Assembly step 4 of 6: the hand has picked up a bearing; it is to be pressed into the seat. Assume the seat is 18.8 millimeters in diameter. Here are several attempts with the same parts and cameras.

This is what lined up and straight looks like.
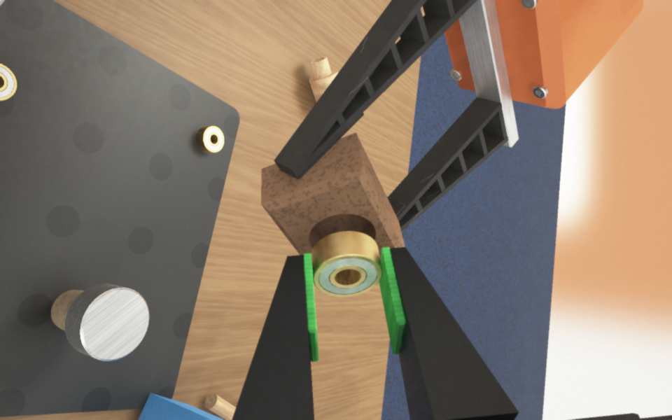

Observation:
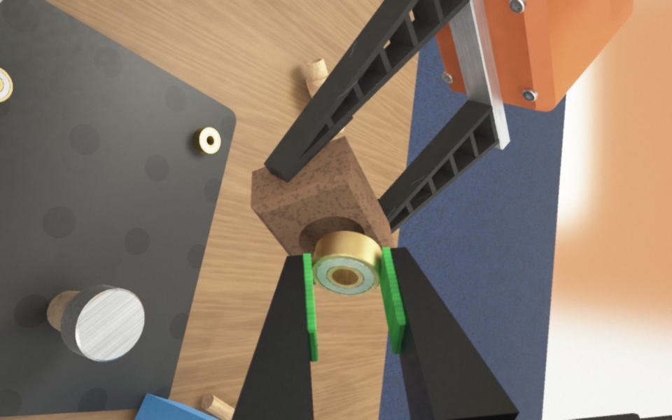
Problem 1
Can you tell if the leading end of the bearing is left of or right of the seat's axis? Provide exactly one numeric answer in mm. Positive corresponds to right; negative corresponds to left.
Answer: 4.0
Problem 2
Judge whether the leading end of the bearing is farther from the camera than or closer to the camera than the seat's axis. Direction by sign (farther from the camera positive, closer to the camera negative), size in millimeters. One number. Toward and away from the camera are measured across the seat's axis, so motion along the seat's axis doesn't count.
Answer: -1.1
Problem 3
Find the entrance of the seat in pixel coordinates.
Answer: [332, 239]

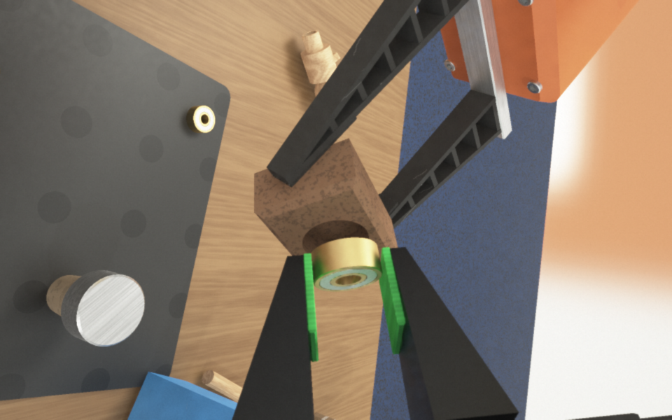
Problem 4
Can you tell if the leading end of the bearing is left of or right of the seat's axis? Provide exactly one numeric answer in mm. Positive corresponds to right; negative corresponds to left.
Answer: 1.8
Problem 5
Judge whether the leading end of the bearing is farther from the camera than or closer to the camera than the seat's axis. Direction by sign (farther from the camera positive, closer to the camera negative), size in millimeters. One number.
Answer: -3.0
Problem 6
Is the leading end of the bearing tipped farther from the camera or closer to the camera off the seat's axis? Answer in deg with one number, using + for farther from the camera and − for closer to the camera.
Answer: -13
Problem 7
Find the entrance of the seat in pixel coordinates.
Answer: [335, 241]

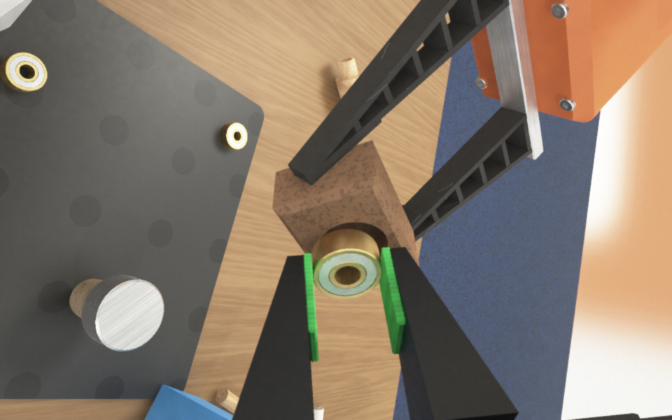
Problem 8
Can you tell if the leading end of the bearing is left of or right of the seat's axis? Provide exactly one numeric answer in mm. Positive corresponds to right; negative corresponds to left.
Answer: -2.5
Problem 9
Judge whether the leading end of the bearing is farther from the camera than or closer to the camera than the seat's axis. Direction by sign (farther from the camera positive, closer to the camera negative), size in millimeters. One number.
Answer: 0.4
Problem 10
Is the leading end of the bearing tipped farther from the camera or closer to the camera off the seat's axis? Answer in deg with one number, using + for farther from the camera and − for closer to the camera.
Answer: 8
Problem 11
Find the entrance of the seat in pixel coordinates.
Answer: [353, 245]

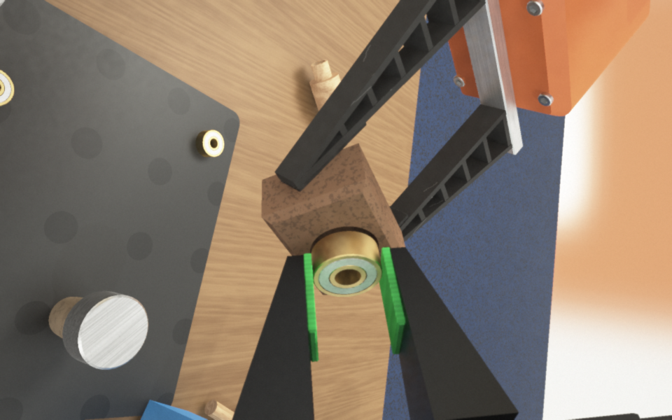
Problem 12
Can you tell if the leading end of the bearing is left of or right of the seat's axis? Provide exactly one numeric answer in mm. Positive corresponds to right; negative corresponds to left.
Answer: -0.1
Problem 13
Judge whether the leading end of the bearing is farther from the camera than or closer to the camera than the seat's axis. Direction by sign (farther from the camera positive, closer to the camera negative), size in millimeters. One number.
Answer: -0.2
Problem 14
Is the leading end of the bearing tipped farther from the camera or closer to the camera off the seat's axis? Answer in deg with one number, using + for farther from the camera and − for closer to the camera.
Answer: 0
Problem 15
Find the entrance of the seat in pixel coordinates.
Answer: [344, 249]

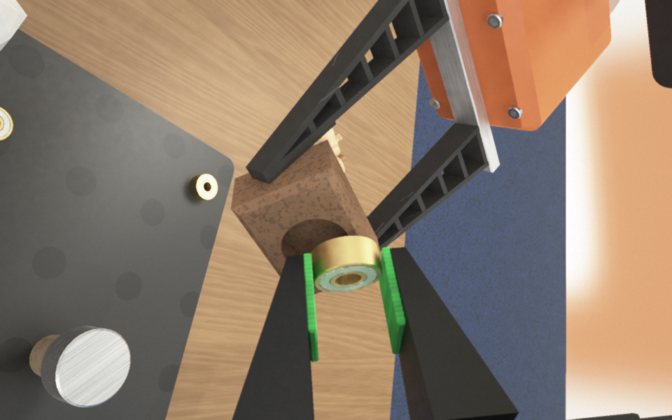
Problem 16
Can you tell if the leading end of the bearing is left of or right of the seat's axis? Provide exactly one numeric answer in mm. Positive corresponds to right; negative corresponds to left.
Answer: 7.4
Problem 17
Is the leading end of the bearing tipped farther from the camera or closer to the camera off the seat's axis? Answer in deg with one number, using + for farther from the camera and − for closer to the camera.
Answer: -21
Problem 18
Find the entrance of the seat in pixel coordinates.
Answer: [315, 245]

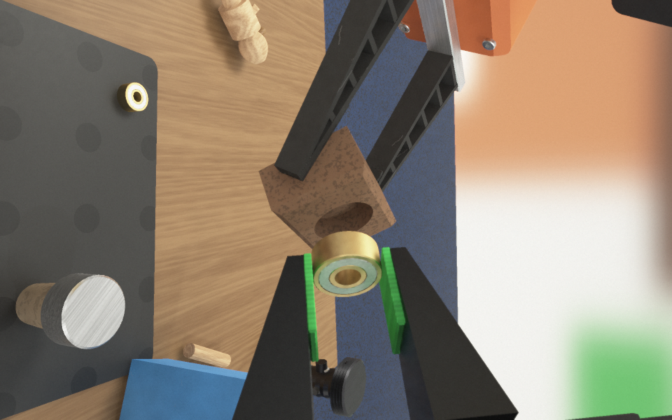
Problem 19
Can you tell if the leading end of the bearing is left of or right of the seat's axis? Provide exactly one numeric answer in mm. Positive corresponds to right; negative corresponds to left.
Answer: -3.3
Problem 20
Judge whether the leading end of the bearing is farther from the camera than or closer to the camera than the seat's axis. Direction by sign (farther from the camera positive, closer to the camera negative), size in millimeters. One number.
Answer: -9.5
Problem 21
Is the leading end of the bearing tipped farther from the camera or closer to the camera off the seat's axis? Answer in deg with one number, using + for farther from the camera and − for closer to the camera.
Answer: 15
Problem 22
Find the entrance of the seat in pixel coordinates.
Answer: [344, 221]

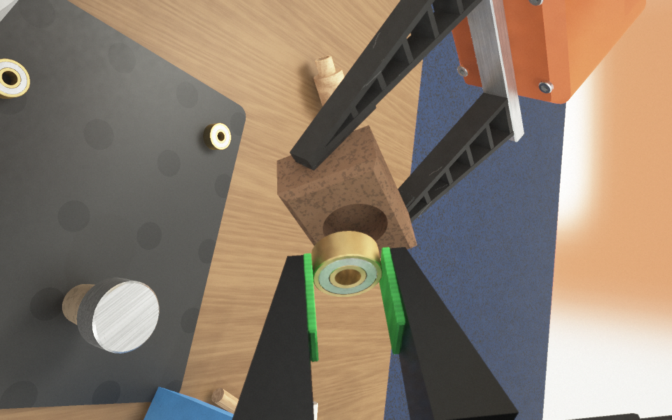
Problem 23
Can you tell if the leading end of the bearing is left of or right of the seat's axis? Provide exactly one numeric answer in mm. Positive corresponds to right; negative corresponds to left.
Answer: -4.0
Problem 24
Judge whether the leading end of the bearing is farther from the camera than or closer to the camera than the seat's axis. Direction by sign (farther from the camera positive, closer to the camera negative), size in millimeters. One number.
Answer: -1.5
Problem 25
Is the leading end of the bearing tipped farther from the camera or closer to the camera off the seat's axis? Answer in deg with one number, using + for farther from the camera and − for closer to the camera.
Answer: 0
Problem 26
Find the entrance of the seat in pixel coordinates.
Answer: [355, 226]
